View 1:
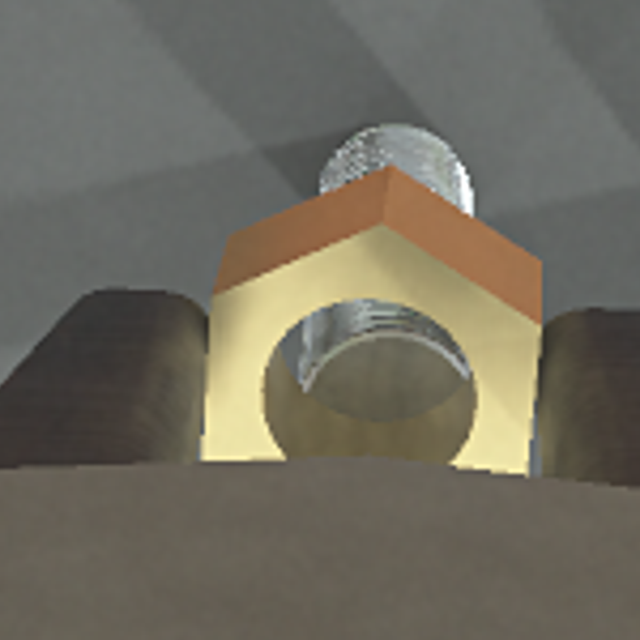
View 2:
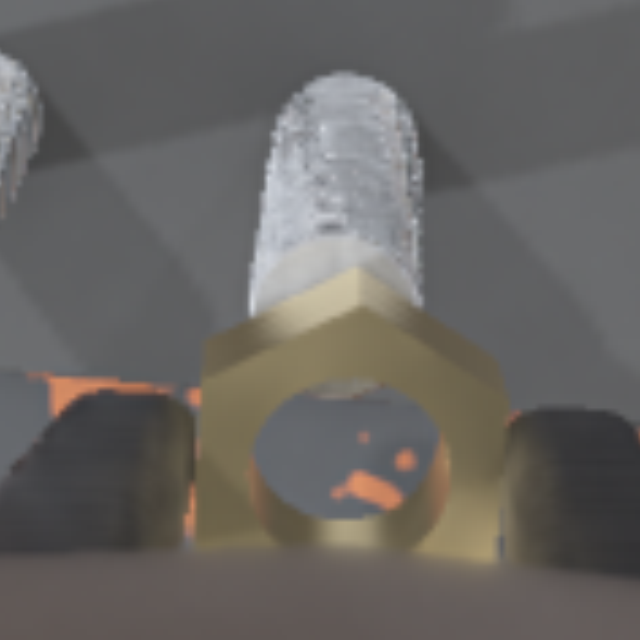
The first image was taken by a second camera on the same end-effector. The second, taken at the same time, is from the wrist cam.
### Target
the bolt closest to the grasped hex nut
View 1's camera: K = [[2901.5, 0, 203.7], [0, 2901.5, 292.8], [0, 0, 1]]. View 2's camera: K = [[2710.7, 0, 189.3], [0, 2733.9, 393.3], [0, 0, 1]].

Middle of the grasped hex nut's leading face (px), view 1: (378,329)
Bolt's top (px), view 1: (389,417)
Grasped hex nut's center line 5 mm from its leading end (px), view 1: (373,369)
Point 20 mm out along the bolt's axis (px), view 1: (385,578)
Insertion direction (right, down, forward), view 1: [0.07, -0.33, 0.94]
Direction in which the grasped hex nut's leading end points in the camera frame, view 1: [0.11, -0.39, 0.91]
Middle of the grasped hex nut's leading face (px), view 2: (344,429)
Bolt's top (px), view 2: (335,319)
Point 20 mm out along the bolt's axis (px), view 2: (327,447)
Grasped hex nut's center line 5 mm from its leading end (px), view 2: (346,456)
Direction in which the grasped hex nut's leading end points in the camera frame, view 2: [0.02, -0.28, 0.96]
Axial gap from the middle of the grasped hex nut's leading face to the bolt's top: 2.0 mm
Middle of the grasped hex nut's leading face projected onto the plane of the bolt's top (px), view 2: (344,416)
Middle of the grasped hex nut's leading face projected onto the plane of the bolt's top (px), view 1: (379,316)

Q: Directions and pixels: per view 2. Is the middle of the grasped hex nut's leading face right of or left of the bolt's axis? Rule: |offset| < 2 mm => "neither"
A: neither

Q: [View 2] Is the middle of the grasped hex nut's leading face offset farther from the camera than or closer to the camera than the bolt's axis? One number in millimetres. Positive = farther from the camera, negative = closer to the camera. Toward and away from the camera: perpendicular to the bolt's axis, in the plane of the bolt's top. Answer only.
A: 5.7

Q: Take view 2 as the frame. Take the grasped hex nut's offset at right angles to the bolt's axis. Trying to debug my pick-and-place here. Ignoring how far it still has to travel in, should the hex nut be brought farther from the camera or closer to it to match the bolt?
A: Closer

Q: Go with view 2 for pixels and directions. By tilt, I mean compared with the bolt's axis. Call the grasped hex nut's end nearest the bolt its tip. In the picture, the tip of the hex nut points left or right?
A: left

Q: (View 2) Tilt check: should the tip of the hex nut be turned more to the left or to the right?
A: right

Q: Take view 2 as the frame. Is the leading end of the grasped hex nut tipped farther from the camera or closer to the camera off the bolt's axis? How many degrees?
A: Farther, 3 degrees
